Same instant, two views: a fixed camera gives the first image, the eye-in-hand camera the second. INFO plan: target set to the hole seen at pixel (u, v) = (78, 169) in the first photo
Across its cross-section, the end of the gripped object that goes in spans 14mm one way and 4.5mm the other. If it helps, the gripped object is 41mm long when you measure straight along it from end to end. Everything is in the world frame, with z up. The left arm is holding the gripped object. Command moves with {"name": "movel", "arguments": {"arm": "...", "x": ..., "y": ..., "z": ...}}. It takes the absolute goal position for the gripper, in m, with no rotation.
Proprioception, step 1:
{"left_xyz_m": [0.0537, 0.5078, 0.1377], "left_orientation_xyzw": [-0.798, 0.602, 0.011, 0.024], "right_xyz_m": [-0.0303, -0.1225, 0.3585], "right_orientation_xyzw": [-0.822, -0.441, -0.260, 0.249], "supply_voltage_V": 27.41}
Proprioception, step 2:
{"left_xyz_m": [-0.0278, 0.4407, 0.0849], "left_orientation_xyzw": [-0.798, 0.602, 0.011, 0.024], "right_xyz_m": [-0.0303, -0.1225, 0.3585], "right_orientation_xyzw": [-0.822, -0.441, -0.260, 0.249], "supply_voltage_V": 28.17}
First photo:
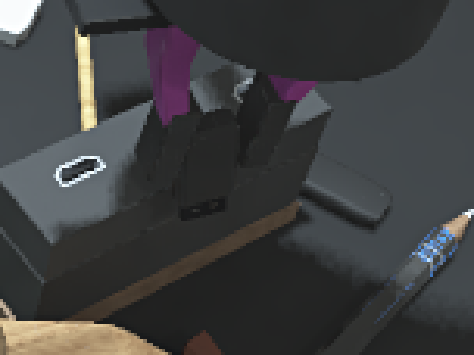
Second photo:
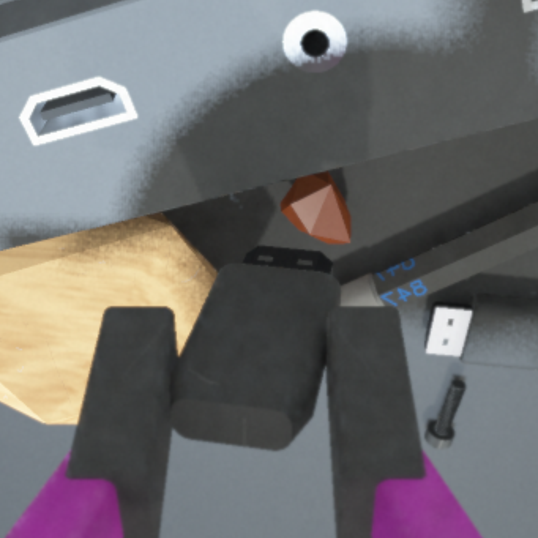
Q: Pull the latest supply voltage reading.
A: 28.17 V
